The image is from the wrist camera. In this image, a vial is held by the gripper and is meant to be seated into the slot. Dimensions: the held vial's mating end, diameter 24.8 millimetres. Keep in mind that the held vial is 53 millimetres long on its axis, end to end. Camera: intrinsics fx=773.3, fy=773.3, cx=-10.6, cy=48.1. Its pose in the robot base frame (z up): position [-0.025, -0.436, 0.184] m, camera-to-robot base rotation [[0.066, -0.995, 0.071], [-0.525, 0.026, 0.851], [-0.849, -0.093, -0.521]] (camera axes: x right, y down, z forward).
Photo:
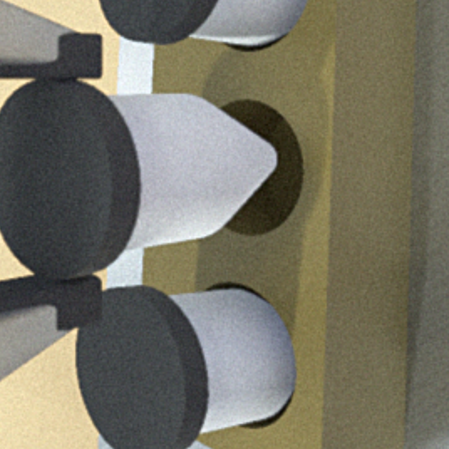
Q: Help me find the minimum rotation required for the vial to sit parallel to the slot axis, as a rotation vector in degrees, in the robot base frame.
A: [-3, 4, 0]
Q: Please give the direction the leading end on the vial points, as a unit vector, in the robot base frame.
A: [0.07, 0.06, -1.00]
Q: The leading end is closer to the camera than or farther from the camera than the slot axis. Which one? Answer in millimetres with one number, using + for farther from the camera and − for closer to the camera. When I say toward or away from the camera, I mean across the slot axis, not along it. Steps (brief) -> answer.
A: Leading end at (262, 157), slot at (245, 166)
Gap along the axis ≈ 7.8 mm
Pushed straight in, it lands at (289, 158)
Its miss has a component of 44.2 px closer to the camera
Scale that way ≈ 4.13 px/mm
Offset = 44.2 / 4.13 = 10.7 mm
Answer: -10.7
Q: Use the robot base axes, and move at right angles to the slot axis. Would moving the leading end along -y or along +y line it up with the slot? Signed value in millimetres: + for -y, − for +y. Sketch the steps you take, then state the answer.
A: Move down in the image ≈ 1.8 mm, along [-1.00, -0.08, 0.00]
Move farther from the camera ≈ 10.7 mm, along [-0.08, 1.00, 0.00]
y: 1.8 × -0.08 + 10.7 × 1.0 = 10.6 mm
Answer: -10.6
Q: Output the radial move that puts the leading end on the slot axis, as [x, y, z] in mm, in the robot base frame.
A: [-2.6, 10.5, 0.0]
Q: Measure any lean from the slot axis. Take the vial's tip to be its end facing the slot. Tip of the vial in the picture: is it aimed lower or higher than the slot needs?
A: higher
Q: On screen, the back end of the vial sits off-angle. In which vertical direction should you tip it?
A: Up
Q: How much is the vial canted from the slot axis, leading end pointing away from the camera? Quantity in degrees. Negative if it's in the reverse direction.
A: +3
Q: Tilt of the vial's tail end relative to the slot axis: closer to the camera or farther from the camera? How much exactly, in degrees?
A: 3° closer
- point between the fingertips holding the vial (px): (87, 174)
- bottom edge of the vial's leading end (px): (263, 174)
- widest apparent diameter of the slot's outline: 137 px
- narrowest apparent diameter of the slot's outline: 108 px
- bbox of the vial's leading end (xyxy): [248, 141, 276, 174]
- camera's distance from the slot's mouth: 17.0 cm
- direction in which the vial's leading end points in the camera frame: [0.82, 0.02, 0.57]
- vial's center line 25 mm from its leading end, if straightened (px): (166, 155)
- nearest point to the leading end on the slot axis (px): (218, 166)
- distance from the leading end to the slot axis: 10.8 mm
